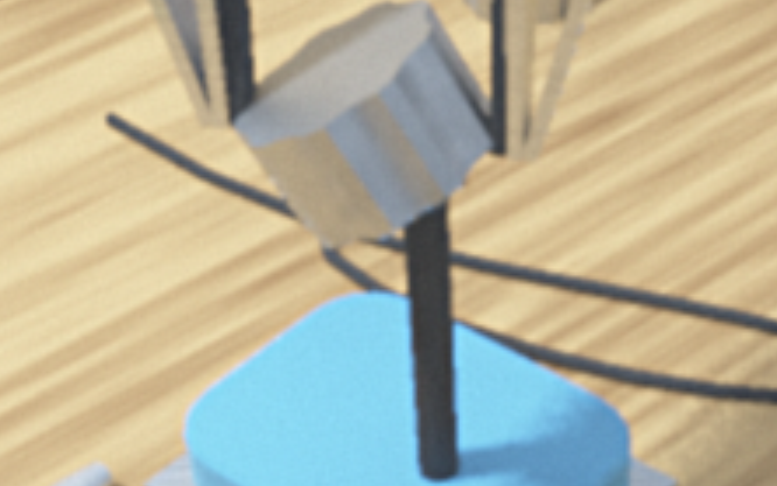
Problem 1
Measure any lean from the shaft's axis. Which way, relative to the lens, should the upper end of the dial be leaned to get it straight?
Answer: Toward the lens
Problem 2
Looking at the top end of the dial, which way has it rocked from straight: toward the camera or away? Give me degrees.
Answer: Away from the camera, 7.4°
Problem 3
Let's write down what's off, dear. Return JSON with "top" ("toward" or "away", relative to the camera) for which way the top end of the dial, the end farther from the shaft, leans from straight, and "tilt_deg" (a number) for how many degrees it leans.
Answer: {"top": "away", "tilt_deg": 7.4}
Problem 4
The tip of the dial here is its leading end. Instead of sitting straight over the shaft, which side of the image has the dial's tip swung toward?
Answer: Right
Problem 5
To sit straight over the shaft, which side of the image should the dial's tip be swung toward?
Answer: Left
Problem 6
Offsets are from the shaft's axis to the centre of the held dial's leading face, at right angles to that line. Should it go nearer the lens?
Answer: No
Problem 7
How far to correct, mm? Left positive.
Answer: -2.5 mm
